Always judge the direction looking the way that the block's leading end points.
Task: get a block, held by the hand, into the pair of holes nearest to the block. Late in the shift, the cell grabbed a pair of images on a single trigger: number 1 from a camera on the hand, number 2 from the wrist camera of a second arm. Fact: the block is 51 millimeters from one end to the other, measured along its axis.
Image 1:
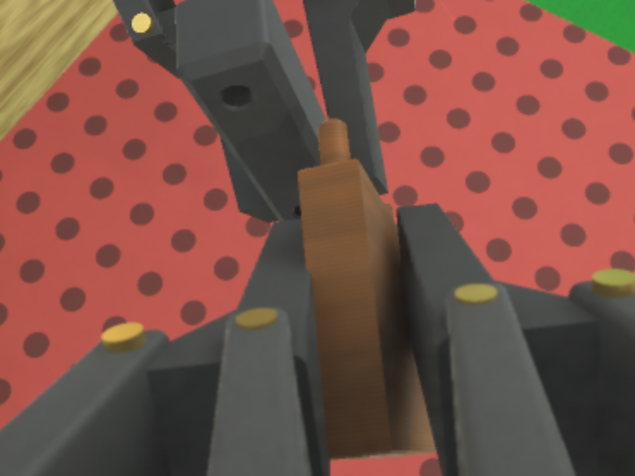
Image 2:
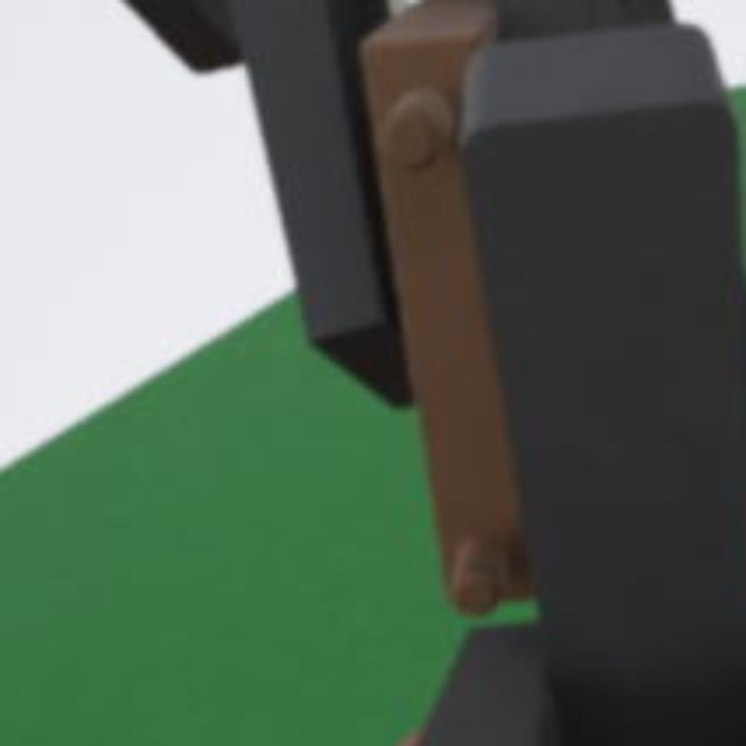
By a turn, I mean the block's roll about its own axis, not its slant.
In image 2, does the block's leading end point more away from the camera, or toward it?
Toward
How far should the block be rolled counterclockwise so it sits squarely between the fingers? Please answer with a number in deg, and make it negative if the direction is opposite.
-11
